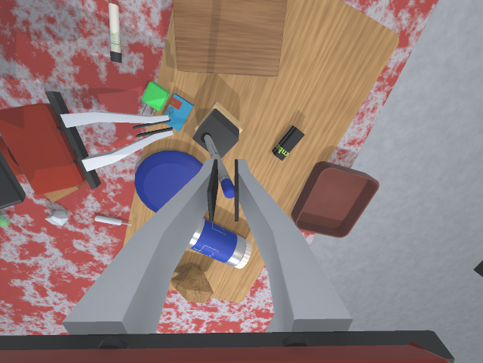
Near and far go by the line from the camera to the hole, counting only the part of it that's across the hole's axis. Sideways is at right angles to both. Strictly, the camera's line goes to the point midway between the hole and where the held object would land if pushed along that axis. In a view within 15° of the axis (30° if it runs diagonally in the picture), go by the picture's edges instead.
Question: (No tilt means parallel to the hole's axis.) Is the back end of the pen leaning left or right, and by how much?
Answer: Right, 10.7°
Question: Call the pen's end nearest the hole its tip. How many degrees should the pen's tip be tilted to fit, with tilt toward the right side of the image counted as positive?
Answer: 10.7°
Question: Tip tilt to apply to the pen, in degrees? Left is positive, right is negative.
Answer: -10.7°
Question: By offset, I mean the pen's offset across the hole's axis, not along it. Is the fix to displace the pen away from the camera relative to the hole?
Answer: Yes
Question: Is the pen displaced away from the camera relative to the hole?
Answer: No
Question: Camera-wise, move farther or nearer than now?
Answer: Farther
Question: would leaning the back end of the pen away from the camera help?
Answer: yes
